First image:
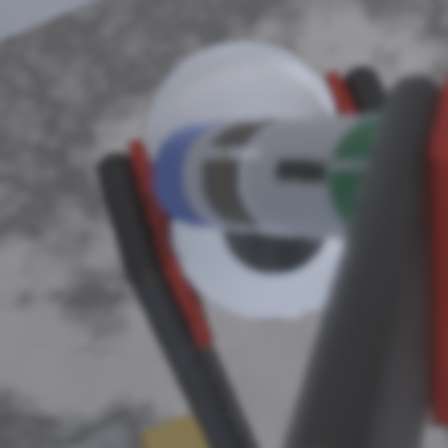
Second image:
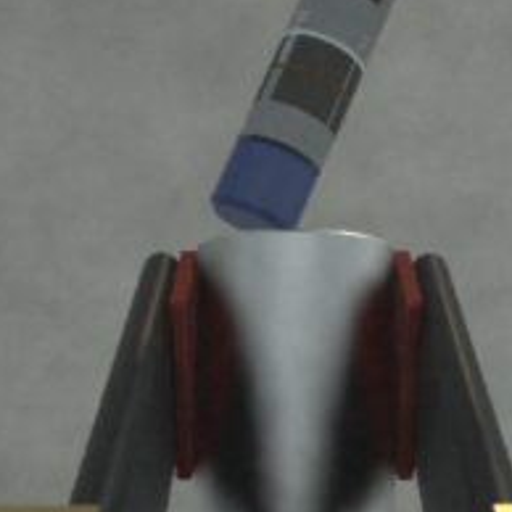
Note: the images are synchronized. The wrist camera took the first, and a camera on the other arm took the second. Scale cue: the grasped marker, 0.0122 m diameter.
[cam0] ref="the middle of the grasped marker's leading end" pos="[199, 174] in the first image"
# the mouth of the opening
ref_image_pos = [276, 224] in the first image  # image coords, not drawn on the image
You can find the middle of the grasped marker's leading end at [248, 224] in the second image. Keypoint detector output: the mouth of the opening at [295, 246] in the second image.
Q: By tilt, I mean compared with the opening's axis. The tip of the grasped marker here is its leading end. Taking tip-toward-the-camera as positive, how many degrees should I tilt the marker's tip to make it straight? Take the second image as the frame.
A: -6 degrees
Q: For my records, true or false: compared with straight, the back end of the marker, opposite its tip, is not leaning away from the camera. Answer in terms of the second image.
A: False
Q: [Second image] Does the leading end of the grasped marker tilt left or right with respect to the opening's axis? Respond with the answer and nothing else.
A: Left
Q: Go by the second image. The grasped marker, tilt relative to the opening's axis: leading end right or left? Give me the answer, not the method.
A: Left
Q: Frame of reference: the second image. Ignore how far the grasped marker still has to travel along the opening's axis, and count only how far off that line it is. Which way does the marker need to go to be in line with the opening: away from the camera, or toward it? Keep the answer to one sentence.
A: It needs to go toward the camera.
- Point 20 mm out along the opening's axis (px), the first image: [294, 273]
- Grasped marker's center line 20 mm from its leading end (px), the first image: [272, 176]
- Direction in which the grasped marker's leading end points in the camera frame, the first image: [-0.58, 0.01, 0.82]
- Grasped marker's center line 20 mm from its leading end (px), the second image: [306, 94]
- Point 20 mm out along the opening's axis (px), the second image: [296, 89]
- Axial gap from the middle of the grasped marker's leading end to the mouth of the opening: 5 mm
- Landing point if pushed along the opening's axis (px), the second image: [248, 260]
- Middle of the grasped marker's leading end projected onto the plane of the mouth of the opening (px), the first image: [197, 164]
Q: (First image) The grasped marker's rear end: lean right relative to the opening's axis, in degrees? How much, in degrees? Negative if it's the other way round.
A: 22
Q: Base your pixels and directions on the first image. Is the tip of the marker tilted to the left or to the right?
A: The tip is tilted to the left.
